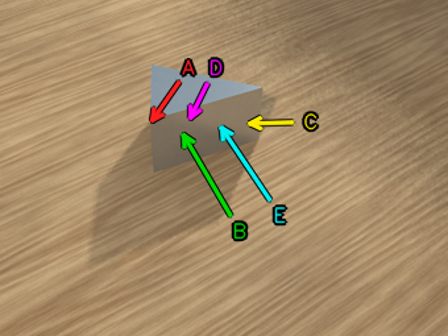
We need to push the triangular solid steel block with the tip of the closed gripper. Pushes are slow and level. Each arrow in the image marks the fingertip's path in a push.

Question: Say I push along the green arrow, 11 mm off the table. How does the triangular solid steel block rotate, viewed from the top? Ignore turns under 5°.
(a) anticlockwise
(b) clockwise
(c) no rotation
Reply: b
